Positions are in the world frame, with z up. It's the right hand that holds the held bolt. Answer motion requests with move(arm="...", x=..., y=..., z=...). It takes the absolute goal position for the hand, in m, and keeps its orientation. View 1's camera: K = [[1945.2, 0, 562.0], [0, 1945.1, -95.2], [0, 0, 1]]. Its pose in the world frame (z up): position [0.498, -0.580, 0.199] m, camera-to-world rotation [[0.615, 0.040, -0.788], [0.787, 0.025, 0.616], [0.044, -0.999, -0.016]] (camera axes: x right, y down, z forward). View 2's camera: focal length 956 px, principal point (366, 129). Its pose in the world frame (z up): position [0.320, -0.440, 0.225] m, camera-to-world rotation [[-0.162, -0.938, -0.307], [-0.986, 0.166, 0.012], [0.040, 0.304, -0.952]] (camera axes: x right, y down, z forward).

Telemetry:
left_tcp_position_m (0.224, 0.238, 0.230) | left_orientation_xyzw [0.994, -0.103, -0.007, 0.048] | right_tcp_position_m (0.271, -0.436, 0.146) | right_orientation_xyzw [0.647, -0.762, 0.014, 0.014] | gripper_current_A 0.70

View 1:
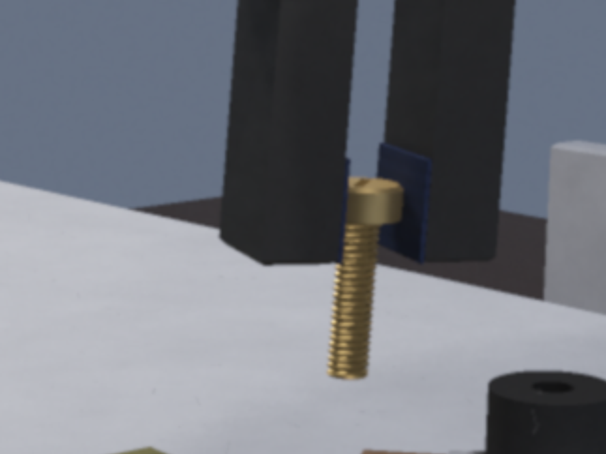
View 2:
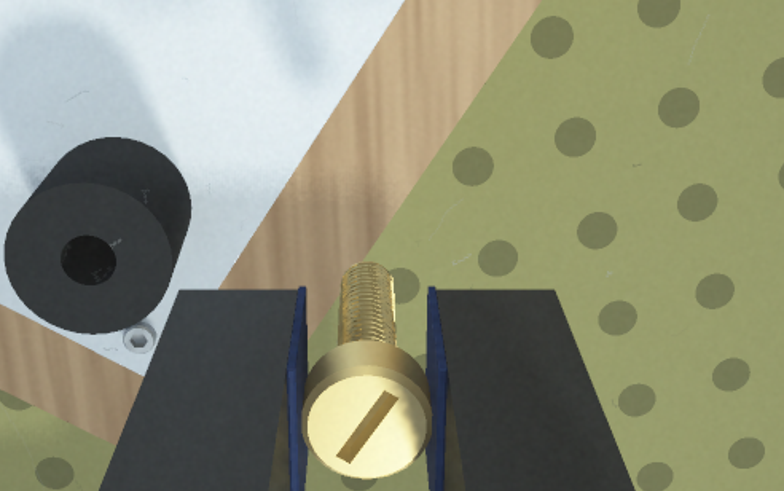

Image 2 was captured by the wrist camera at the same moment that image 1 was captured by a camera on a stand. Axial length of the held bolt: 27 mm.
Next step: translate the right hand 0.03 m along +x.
move(arm="right", x=0.301, y=-0.436, z=0.146)
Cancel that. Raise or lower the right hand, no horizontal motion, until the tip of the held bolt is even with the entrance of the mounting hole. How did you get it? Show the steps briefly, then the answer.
Now at (0.271, -0.436, 0.146)
Move by (0.000, 0.000, -0.004)
x: 0.271 + 0.000 = 0.271
y: -0.436 + 0.000 = -0.436
z: 0.146 - 0.004 = 0.142
Answer: move(arm="right", x=0.271, y=-0.436, z=0.142)
